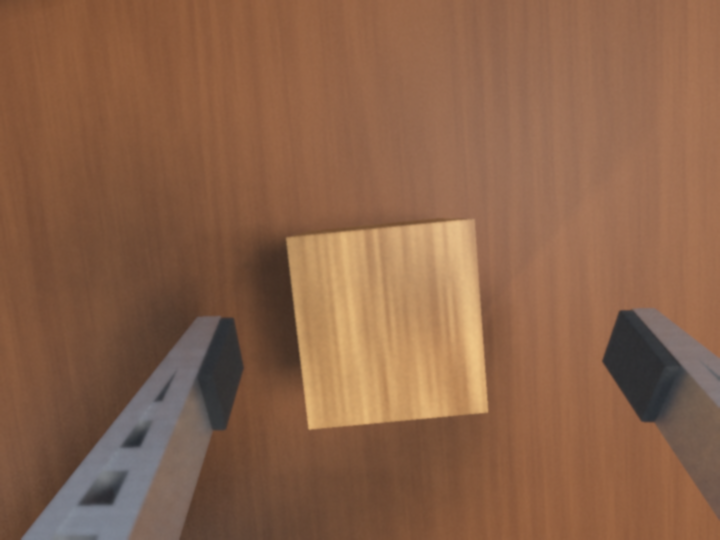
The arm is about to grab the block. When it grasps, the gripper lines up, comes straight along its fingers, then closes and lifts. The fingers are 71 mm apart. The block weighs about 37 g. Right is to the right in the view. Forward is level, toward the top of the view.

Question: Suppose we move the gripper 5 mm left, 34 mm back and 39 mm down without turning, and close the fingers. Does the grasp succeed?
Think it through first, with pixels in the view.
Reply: Open fingertips: (260, 424) and (511, 419)
Their height above the table: 8 mm
Way in: clear.
Between the pads: nothing. They close 10 mm to the side of it.
Answer: No.

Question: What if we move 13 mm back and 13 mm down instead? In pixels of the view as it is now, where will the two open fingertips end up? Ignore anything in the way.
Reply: (256, 383) and (573, 377)

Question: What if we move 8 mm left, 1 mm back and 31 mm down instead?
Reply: (240, 312) and (515, 307)
